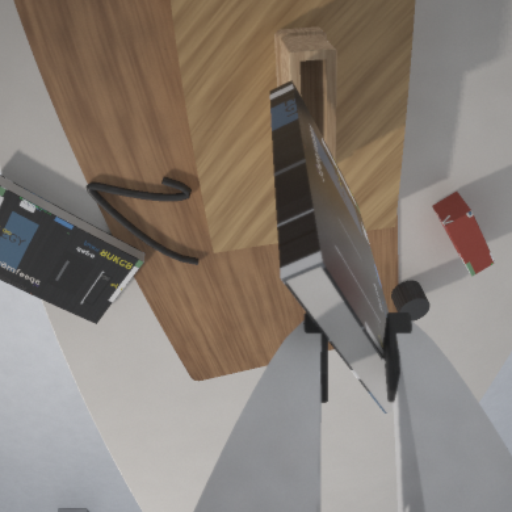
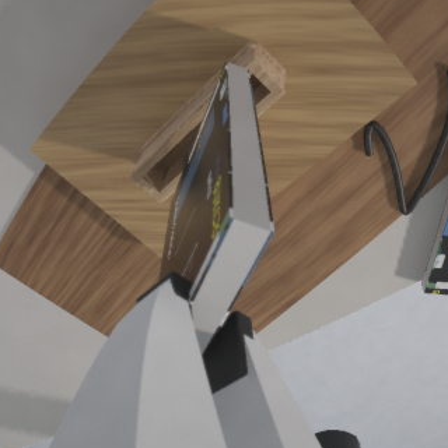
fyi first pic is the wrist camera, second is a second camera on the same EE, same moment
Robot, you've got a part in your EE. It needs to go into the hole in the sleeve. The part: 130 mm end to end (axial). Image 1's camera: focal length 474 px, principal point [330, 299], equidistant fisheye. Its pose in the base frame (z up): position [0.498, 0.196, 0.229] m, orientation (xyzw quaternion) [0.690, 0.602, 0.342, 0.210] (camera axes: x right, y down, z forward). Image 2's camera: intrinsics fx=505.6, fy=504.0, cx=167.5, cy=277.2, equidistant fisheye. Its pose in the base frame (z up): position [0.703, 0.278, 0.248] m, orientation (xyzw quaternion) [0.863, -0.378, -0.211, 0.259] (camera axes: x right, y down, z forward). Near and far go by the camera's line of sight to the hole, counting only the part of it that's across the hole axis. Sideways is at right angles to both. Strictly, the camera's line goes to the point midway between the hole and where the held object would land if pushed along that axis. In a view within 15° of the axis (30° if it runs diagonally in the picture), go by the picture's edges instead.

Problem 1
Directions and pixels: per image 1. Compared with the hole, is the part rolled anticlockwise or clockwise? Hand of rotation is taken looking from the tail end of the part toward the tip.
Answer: Anticlockwise
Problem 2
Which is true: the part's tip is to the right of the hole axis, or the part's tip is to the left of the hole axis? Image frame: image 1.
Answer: Left
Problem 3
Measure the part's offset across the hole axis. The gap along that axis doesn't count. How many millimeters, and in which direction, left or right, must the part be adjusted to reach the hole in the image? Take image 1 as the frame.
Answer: 2.0 mm, right
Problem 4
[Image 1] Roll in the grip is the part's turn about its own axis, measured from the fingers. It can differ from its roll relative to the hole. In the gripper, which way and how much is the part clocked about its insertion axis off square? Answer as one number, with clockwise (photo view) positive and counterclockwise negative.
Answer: -24°
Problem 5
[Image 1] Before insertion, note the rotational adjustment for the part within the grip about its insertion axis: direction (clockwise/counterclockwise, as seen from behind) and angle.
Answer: Clockwise, 24°
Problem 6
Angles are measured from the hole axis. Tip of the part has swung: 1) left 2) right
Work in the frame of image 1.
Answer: 2
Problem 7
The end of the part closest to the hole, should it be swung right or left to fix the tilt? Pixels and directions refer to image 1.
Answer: It should be swung left.
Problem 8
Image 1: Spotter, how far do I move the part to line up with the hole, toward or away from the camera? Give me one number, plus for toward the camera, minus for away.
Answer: +3.6 mm
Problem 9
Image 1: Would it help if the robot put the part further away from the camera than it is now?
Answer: No
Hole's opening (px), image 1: [314, 135]
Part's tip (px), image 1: [317, 151]
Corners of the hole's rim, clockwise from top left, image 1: [299, 61], [326, 59], [327, 198], [305, 201]
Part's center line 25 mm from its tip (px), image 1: [322, 176]
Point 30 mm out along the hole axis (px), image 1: [326, 161]
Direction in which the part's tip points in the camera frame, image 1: [-0.12, -0.72, 0.68]
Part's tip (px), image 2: [207, 139]
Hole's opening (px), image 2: [203, 136]
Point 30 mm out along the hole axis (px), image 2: [196, 159]
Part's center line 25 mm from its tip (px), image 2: [206, 163]
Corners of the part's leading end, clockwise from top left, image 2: [225, 61], [249, 69], [191, 207], [171, 201]
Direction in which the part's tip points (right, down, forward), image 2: [0.09, -0.66, 0.75]
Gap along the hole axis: 1.07 cm
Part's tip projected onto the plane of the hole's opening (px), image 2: [209, 132]
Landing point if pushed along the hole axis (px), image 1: [313, 142]
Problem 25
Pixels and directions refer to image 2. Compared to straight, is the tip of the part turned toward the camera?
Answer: Yes
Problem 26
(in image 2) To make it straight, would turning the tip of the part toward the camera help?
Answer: No
